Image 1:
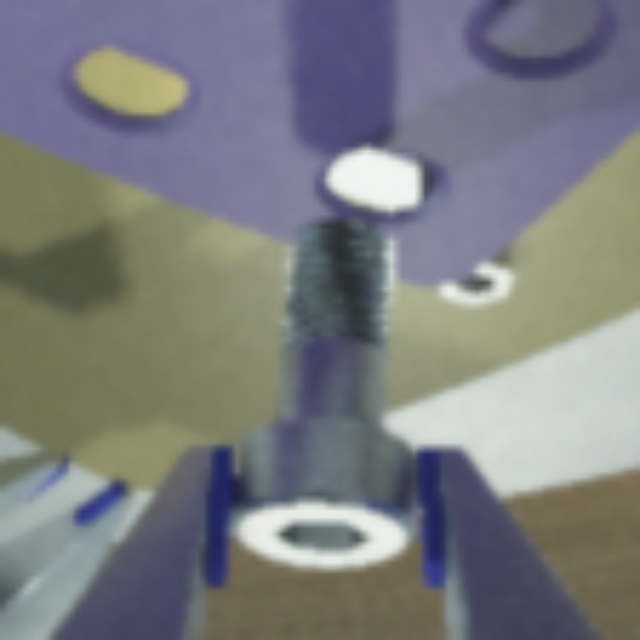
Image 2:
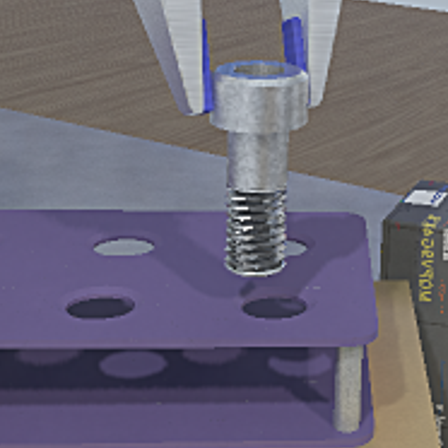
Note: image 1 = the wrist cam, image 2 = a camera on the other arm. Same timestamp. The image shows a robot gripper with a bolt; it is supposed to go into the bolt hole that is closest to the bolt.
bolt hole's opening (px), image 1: [382, 188]
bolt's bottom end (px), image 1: [341, 242]
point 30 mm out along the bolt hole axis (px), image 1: [375, 394]
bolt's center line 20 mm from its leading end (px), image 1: [332, 382]
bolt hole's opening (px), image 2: [274, 301]
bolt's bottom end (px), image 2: [255, 266]
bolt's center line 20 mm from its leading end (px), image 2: [257, 168]
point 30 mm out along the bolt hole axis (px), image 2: [278, 157]
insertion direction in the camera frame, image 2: [-0.05, 0.98, 0.18]
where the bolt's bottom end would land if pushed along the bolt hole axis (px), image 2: [254, 307]
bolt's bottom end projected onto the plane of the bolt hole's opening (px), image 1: [344, 188]

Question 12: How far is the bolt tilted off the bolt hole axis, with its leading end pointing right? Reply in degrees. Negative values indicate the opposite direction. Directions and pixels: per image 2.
0

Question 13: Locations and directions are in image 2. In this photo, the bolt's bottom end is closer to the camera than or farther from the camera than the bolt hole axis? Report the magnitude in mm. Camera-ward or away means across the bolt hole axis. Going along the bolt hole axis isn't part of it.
2.4 mm closer

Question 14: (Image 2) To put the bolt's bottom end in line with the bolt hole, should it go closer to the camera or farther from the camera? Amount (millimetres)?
2.4 mm farther

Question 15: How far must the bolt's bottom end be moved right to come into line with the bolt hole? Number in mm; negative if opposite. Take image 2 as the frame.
4.0

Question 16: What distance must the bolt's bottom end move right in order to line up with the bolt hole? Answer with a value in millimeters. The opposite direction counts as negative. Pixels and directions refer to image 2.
4.0

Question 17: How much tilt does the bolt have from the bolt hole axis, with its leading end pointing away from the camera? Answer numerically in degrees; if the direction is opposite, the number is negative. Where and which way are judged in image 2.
0
